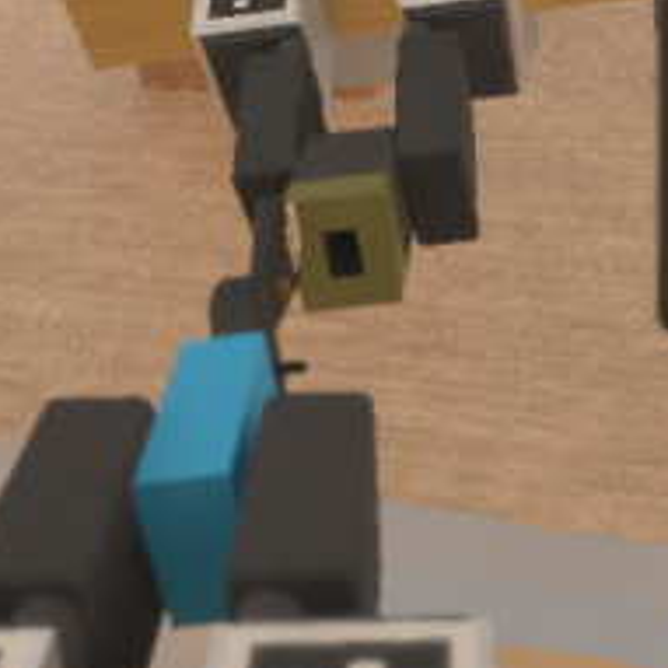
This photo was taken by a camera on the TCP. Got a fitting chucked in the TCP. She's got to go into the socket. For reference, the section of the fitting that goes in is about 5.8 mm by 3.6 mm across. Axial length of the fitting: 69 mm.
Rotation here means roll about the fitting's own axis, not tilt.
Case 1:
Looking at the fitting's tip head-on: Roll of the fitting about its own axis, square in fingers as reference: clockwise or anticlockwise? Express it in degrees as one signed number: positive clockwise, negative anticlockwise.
7
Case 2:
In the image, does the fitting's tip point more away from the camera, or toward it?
Away
